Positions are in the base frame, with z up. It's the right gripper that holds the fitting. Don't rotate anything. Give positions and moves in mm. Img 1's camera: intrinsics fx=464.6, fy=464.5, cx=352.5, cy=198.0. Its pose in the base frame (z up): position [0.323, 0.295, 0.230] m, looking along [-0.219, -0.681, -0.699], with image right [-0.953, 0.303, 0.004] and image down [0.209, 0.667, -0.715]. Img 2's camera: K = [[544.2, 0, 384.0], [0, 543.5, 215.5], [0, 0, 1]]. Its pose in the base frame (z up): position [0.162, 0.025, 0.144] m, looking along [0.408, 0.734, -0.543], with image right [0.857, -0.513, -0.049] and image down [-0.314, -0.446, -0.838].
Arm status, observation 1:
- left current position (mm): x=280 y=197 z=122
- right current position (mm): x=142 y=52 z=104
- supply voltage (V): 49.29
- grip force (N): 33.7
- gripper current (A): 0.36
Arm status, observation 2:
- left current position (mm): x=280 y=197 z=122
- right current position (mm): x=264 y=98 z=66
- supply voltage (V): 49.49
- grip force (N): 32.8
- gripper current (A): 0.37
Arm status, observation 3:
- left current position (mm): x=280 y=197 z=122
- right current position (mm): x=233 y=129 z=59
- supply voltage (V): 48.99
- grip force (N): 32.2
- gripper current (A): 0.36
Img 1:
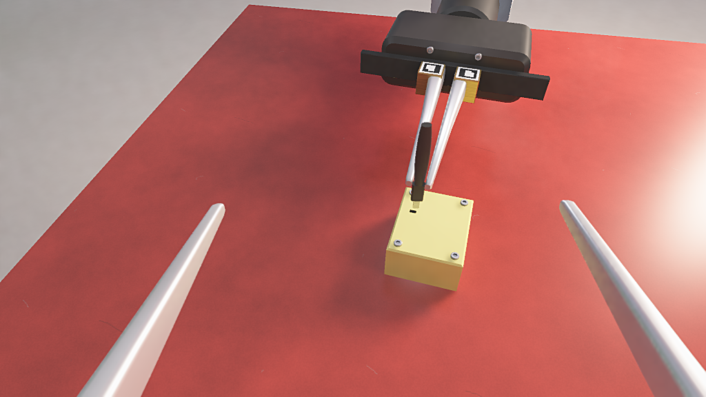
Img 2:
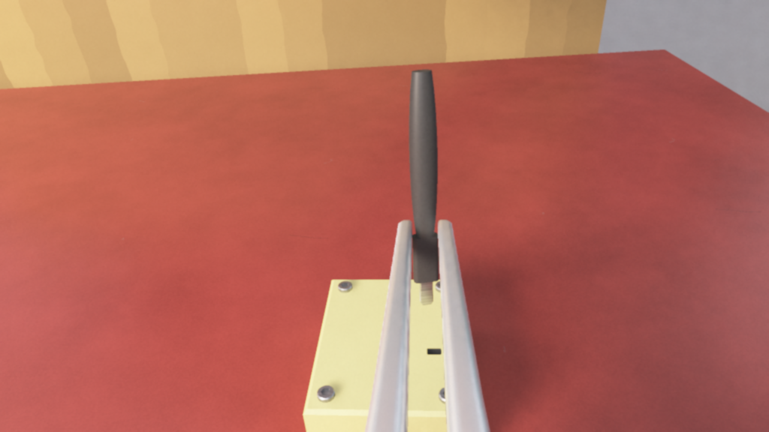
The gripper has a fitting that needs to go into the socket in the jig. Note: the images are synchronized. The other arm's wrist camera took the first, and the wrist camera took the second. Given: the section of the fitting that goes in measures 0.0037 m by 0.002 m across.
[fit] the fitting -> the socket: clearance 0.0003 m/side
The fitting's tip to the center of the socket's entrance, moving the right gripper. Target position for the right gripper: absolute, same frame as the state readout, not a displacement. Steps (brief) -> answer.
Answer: Now at x=233 y=129 z=59
Move by x=-3 y=-8 z=-12
x: 233 - 3 = 230
y: 129 - 8 = 121
z: 59 - 12 = 47
Answer: x=230 y=121 z=47

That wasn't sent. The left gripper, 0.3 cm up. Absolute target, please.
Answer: x=280 y=197 z=125
